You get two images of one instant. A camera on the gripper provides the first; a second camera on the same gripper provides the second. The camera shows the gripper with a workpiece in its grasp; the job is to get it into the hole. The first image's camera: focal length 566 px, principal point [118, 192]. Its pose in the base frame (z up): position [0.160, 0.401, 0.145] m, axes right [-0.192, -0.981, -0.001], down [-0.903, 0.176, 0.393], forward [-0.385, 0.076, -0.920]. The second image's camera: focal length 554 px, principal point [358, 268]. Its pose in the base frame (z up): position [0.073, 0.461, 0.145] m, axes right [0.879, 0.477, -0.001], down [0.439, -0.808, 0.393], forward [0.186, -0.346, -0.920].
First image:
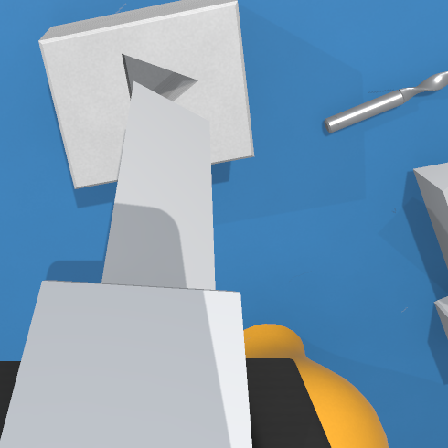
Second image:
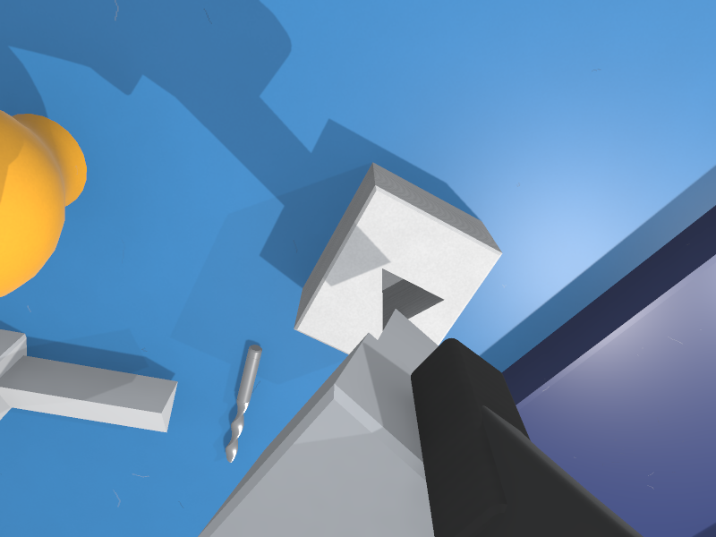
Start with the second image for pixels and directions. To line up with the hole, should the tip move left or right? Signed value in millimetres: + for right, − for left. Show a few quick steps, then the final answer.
Tip at [410, 349], hole at [403, 300]
Gap along the axis ≈ 29.5 mm
Pushed straight in, it lands at [402, 300]
Its miss has a component of 1.0 px left
Scale that way ≈ 3.16 px/mm
Offset = 1.0 / 3.16 = 0.3 mm
Answer: 0.3
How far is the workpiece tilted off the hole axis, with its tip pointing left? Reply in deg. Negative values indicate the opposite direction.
-7
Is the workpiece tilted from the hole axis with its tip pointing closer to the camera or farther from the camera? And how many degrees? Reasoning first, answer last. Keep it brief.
Tip at [410, 349]
50 mm back along its center line: [387, 421]
If it were straight, that would be at [432, 490]
The difference has a component of 64.2 px closer to the camera
At about 4.3 px/mm, that's 64.2 / 4.3 = 14.9 mm
Its back end leans asin(14.9 / 50) = 17° that way, so its tip points farther from the camera
Answer: farther, 17 degrees
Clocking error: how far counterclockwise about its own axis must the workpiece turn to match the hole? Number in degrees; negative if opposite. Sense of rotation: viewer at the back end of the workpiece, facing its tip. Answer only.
10
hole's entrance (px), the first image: [152, 89]
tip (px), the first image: [159, 119]
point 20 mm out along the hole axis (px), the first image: [156, 107]
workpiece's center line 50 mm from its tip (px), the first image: [145, 286]
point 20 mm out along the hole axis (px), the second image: [408, 332]
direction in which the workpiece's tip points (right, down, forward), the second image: [0.17, -0.12, 0.98]
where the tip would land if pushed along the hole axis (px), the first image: [152, 90]
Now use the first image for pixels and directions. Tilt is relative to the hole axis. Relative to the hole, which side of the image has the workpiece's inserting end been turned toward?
Right
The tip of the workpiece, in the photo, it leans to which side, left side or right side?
right
